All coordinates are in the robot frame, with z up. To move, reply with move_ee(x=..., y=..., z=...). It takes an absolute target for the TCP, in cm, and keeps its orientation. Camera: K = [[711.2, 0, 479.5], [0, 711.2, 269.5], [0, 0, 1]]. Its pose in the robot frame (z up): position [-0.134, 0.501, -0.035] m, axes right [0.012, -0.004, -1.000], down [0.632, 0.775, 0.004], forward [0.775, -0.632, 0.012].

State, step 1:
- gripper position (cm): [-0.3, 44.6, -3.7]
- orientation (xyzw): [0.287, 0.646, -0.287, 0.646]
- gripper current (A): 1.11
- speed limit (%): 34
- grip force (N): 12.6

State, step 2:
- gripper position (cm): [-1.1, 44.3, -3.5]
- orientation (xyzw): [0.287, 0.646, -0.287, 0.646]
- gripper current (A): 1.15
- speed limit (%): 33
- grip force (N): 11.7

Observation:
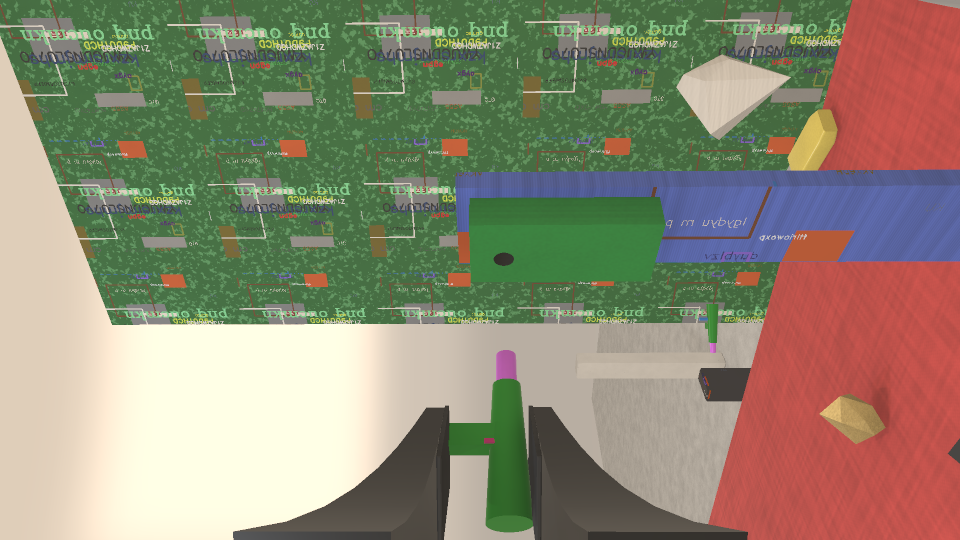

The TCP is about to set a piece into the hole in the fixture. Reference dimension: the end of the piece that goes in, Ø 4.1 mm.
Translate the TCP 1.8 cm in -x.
move_ee(x=-2.9, y=44.3, z=-3.5)
